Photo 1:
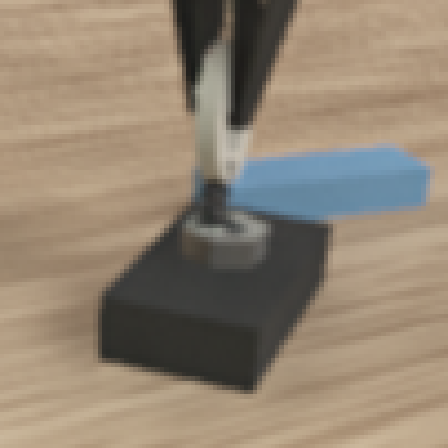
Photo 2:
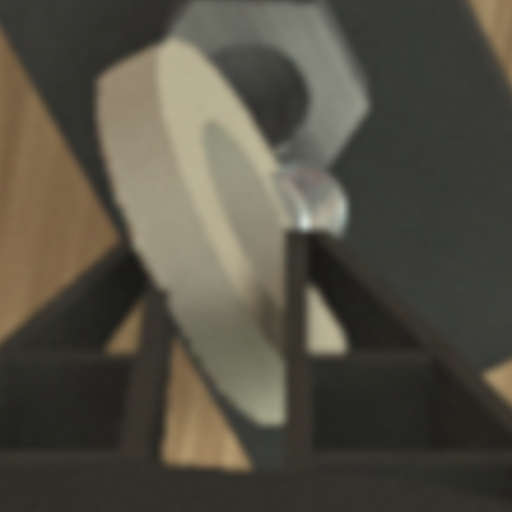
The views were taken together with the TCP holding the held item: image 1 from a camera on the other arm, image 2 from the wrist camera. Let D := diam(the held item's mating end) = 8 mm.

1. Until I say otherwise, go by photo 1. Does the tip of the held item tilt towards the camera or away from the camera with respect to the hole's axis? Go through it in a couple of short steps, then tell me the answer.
If it were straight, the held item would be seen about 69° from end-on
It's seen about 90° from end-on
Its back end leans 90 - 69 = 21° away from the camera, so its tip points towards the camera
=> towards
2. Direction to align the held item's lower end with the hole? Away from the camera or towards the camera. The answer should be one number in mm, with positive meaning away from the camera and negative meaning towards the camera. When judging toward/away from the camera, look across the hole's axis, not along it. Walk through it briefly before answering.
Photo 1: tip at (210, 232), hole at (226, 226)
Photo 2: tip at (297, 213), hole at (249, 101)
Let g be the gap along the axis, d the offset away from photo 1's camera, and s the offset to the right in photo 1
s ≈ -3.1 mm
In photo 1 it looks -1.6 mm out along the axis: 0.93 g + 0.36 d = -1.6
In photo 2 it looks 8.6 mm out along the axis: 0.31 g - 0.67 d - 0.68 s = 8.6
Solving: g = 1.7 mm, d = -8.9 mm
=> 8.9
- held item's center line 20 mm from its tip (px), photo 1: (223, 131)
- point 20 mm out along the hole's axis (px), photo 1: (235, 131)
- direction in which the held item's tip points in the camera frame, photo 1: [-0.11, 0.97, 0.22]
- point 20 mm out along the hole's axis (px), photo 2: (245, 188)
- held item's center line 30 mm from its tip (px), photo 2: (201, 237)
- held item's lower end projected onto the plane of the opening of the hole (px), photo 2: (297, 205)
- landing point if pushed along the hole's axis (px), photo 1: (209, 240)
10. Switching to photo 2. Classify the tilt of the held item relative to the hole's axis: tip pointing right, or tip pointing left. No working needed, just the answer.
right
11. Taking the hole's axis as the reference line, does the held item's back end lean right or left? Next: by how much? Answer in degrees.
left, 13°
